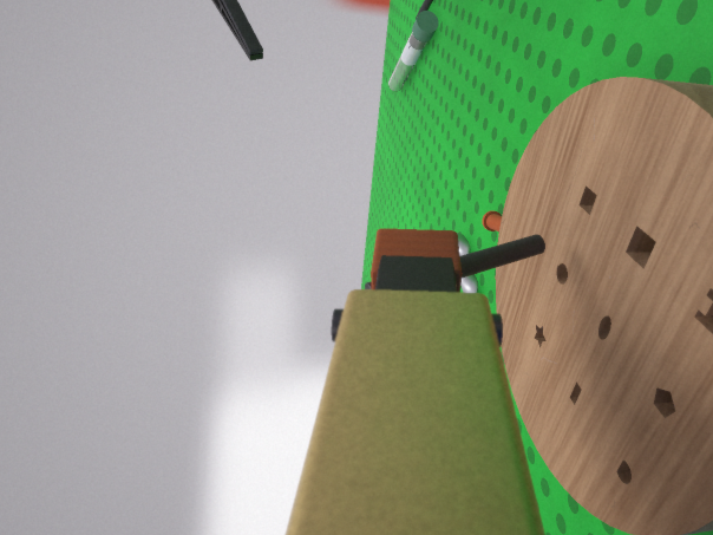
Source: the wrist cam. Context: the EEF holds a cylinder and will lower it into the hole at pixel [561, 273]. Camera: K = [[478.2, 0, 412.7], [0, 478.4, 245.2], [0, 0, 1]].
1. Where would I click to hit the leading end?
[539, 243]

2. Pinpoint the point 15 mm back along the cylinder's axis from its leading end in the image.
[492, 257]

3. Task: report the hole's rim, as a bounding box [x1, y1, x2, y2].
[556, 263, 567, 284]

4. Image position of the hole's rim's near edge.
[567, 274]

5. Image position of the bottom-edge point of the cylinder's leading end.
[541, 253]

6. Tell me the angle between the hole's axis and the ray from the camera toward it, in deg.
59

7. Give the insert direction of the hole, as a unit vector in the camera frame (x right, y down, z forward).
[0.97, 0.00, 0.24]

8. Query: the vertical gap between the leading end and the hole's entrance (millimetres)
10

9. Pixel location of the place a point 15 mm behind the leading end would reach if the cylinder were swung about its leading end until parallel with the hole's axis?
[486, 243]

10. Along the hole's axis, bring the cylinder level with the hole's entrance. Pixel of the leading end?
[573, 244]

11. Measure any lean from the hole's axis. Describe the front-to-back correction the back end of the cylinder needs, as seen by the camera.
Leaning away from the camera

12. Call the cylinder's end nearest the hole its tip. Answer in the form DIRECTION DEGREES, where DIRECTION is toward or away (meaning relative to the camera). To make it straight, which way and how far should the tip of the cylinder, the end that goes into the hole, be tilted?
toward 9

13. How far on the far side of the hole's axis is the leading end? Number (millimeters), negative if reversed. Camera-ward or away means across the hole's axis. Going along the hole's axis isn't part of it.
-6

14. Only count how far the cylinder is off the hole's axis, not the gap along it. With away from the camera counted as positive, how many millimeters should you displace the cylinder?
6 mm

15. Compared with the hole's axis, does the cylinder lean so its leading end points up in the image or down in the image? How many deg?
14° up

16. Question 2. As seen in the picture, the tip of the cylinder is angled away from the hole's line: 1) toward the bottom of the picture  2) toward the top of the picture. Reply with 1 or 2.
2
